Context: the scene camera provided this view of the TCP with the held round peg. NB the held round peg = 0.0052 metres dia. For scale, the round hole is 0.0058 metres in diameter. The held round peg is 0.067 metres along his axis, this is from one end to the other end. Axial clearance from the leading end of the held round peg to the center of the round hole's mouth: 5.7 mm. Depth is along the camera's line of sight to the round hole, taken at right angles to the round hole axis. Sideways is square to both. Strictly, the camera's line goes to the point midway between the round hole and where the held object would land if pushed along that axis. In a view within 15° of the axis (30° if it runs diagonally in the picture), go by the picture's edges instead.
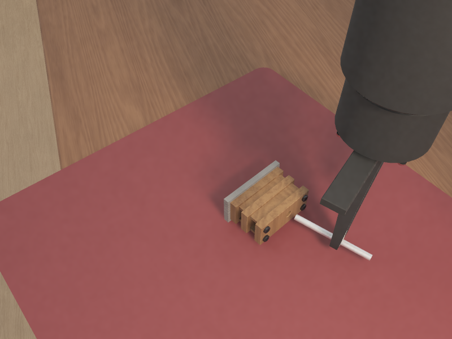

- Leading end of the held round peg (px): (295, 216)
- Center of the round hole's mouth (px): (288, 214)
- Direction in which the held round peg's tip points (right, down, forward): [-0.83, -0.45, 0.33]
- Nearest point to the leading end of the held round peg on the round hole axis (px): (294, 218)
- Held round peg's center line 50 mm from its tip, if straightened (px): (343, 255)
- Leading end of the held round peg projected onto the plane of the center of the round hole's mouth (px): (290, 212)
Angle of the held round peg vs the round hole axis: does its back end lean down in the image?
No
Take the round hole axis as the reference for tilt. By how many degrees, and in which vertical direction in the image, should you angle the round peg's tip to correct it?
10° up
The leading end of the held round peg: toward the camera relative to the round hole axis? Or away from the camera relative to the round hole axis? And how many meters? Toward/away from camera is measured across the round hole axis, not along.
Hard to tell from this view: somewhere between 0.0010 m toward and 0.0100 m away. A closer look or another angle would help.
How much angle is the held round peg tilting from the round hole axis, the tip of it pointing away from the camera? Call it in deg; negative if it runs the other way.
-9
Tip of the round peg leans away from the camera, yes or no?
No
